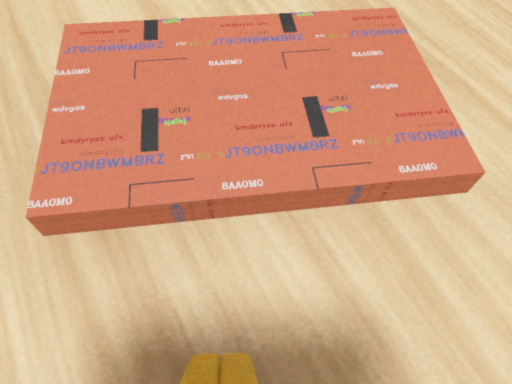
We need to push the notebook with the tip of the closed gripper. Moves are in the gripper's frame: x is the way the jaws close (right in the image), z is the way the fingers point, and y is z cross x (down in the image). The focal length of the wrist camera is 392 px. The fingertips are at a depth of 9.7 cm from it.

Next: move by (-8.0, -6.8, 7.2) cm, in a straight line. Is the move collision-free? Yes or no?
No
